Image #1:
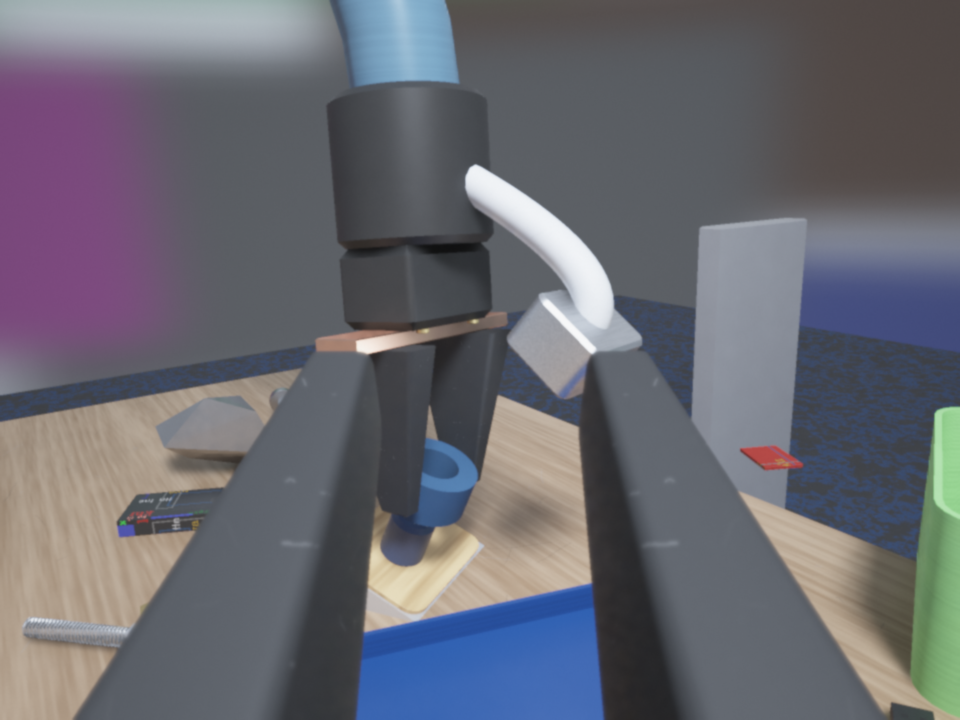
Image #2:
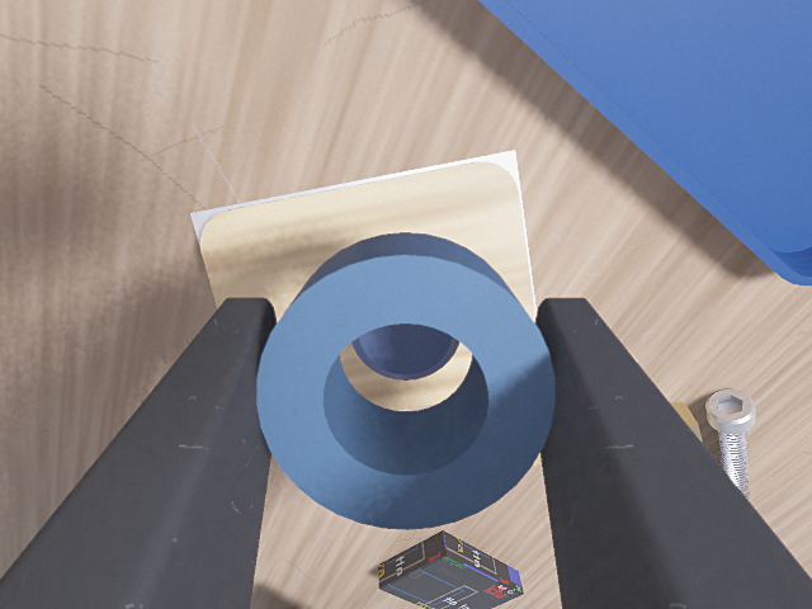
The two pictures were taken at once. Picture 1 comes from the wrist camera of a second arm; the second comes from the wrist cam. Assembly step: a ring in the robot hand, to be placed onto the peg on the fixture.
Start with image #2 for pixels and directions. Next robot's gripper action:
It's lined up and straight, so push it straight on.
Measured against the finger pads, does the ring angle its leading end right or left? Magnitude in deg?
0°
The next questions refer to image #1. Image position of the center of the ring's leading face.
(422, 497)
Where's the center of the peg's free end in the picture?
(415, 516)
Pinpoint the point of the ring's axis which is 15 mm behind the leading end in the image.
(432, 470)
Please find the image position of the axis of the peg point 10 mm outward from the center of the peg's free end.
(422, 498)
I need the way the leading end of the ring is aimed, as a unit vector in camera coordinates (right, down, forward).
[-0.33, 0.86, 0.39]
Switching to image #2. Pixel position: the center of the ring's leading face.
(405, 350)
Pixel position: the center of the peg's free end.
(405, 330)
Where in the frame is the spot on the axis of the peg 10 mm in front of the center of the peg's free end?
(405, 350)
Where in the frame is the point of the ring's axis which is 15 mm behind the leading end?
(405, 390)
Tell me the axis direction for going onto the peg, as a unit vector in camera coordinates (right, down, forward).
[0.00, -0.26, 0.96]
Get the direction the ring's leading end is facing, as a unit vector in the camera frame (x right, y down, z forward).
[0.00, -0.27, 0.96]
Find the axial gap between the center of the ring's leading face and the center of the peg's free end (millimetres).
10.2 mm
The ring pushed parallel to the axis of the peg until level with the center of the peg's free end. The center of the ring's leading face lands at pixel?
(405, 331)
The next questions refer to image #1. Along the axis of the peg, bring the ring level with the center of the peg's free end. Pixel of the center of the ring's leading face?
(415, 516)
